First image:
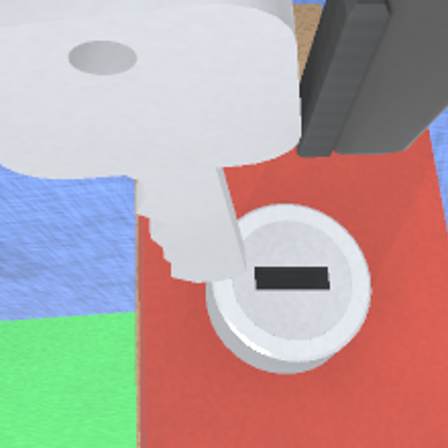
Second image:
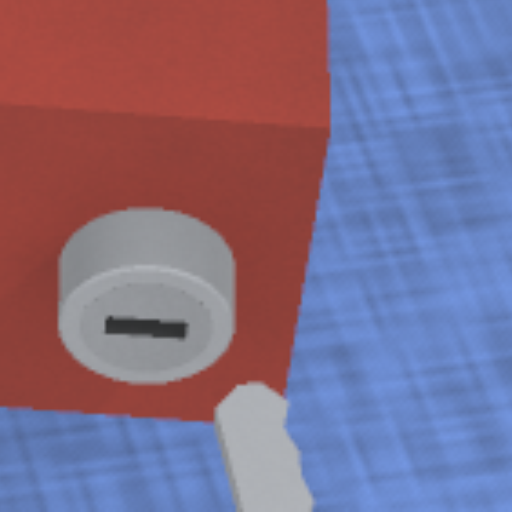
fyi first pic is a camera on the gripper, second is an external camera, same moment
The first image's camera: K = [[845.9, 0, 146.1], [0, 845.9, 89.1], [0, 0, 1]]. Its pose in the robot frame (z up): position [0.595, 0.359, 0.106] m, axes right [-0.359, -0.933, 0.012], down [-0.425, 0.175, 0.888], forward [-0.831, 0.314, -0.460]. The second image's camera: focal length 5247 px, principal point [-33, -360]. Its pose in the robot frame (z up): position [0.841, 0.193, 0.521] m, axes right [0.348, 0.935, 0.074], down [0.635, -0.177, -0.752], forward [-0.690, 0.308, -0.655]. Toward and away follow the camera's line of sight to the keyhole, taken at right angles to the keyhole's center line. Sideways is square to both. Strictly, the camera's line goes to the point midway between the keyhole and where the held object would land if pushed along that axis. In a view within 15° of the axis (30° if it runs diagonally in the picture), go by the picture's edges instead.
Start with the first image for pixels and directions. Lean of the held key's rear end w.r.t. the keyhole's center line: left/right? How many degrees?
Left, 10.5°

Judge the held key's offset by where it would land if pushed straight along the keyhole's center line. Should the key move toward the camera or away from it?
away

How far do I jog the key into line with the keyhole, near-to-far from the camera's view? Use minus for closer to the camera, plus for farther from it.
+7 mm

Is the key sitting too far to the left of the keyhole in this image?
Yes
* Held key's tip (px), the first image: [208, 270]
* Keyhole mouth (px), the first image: [291, 278]
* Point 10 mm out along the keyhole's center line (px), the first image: [307, 255]
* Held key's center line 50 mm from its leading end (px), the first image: [109, 45]
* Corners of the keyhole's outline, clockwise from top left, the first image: [254, 267], [327, 266], [330, 289], [255, 290]
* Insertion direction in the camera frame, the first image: [-0.02, 0.46, 0.89]
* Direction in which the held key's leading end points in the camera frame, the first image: [0.18, 0.46, 0.87]
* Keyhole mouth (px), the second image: [146, 327]
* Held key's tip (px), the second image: [248, 391]
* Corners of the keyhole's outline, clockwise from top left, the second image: [106, 316], [188, 322], [185, 339], [104, 333]
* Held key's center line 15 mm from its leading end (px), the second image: [277, 497]
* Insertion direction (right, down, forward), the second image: [0.03, -0.65, 0.76]
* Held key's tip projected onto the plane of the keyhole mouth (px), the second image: [247, 325]
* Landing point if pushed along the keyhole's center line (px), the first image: [201, 291]
